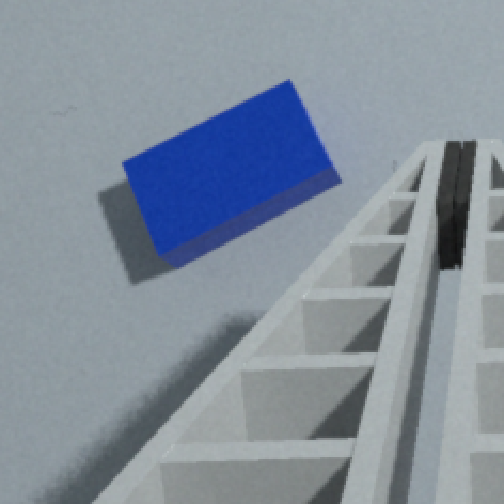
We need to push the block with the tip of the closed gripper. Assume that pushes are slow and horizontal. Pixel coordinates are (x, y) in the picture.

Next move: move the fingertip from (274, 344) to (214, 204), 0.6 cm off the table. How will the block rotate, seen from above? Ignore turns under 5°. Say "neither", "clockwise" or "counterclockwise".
clockwise
